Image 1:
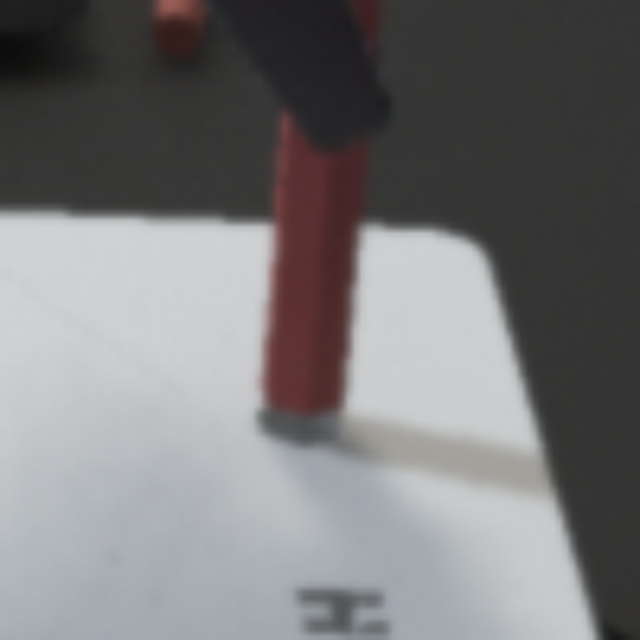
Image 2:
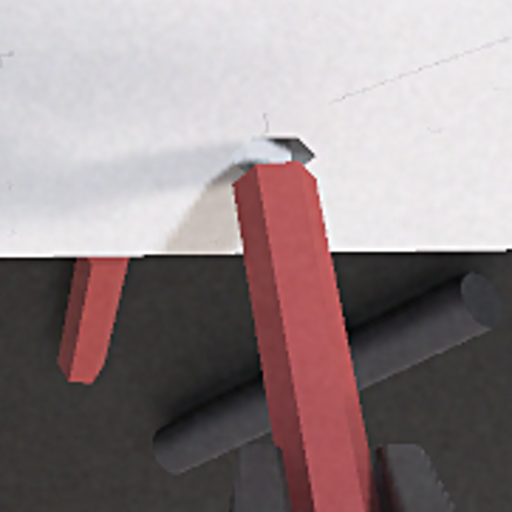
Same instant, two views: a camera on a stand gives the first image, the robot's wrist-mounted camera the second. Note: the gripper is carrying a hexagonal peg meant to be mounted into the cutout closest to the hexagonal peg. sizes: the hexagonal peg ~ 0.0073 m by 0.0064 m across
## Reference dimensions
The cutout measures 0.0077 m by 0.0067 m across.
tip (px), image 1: [302, 398]
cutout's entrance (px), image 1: [300, 424]
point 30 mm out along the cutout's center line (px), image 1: [331, 92]
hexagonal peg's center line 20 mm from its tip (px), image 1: [322, 167]
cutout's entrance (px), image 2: [272, 156]
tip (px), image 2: [274, 180]
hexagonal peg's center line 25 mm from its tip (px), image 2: [323, 459]
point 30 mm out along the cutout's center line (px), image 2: [295, 493]
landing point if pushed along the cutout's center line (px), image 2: [272, 156]
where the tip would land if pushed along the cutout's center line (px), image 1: [300, 424]

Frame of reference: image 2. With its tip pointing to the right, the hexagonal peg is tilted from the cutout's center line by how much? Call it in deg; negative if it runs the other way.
-5

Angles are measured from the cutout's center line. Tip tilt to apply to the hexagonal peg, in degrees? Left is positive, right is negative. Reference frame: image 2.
-5°

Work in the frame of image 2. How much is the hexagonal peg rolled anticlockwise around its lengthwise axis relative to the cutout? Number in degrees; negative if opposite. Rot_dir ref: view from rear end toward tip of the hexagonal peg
-2

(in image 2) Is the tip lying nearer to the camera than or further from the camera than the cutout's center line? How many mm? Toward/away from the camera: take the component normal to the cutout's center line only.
0.0 mm
